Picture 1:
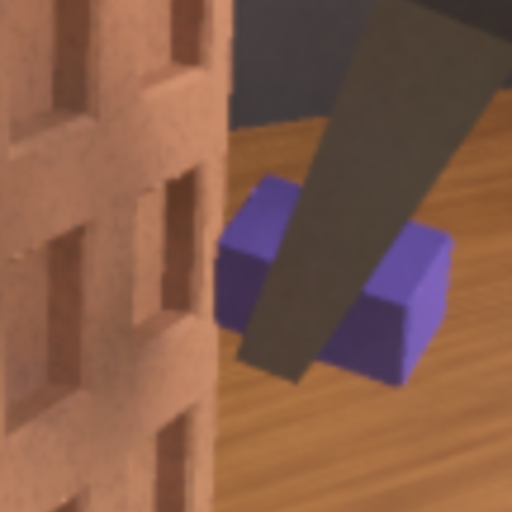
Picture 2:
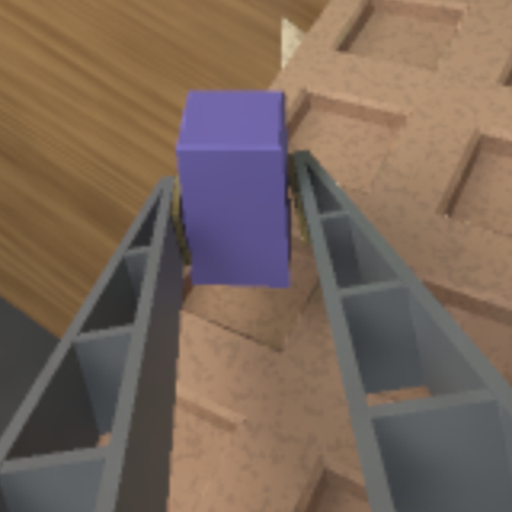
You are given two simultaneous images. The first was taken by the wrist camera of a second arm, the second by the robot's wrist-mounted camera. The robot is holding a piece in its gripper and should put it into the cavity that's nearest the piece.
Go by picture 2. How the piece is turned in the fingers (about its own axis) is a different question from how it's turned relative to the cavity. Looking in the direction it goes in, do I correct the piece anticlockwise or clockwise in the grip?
anticlockwise

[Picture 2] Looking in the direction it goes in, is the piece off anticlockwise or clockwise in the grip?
clockwise

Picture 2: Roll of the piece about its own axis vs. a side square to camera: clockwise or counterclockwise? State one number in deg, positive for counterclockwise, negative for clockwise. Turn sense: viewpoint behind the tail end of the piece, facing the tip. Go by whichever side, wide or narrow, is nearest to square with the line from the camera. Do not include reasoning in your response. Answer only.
-7

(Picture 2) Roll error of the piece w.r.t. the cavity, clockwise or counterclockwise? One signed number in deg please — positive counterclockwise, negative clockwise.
25

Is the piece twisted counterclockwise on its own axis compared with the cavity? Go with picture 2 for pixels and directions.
Yes

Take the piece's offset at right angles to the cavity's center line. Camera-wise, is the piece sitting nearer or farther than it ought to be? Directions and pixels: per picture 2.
nearer

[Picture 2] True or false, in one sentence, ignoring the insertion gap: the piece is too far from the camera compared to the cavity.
False, it is not too far from the camera.

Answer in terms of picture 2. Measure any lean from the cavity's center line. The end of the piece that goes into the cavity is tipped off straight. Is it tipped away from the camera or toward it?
toward

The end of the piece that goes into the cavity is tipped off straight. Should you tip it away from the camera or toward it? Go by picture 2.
away
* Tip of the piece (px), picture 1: x=237, y=248
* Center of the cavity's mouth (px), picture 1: x=170, y=260
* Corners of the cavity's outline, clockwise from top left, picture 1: x=140, y=201, x=204, y=167, x=198, y=314, x=135, y=357
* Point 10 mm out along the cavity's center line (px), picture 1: x=242, y=270
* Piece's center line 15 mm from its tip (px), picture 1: x=344, y=284
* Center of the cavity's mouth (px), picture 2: x=250, y=271
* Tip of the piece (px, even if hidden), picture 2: x=243, y=254
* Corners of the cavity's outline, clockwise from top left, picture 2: x=226, y=209, x=333, y=245, x=278, y=345, x=167, y=298
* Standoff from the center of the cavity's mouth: 10.1 mm
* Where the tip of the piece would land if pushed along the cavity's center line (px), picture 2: x=253, y=293
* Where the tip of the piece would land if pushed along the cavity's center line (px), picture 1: x=163, y=238
